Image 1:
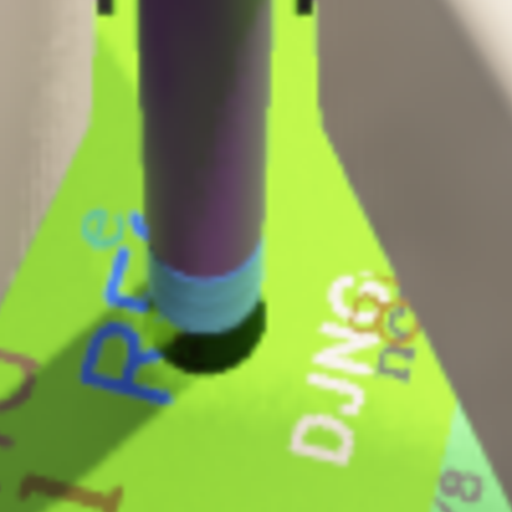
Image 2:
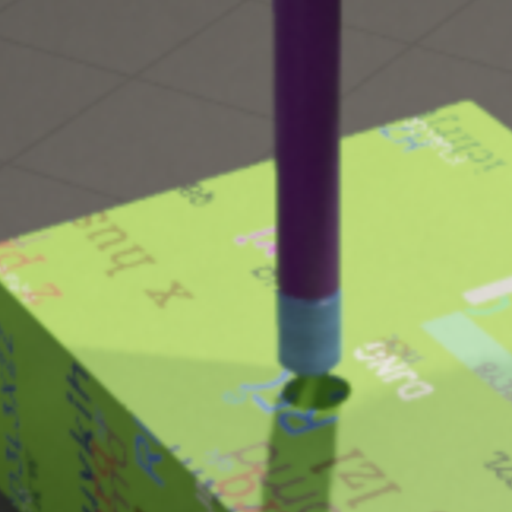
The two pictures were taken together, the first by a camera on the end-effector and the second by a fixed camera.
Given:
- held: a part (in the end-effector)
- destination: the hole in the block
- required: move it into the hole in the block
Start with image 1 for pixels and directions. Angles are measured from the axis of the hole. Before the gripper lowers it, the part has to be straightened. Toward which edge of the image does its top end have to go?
Left
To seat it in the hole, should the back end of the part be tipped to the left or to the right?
left
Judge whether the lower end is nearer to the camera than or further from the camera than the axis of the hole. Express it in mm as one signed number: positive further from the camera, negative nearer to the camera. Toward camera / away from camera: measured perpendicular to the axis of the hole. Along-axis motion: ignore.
1
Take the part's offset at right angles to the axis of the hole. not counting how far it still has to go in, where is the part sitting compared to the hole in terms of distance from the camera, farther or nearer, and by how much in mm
farther, 1 mm
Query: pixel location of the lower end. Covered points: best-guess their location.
(204, 282)
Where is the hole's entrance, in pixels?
(206, 316)
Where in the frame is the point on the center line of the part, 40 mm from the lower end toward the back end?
(204, 31)
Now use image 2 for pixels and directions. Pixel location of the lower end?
(309, 364)
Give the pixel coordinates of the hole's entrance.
(316, 391)
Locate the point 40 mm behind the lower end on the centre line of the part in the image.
(307, 67)
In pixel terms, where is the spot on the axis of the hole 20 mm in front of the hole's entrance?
(312, 249)
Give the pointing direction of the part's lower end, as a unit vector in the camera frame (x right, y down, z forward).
[-0.05, 0.89, 0.46]
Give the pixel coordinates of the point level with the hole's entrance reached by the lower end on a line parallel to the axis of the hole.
(309, 387)
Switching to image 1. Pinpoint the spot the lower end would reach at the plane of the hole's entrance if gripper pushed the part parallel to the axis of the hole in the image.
(206, 299)
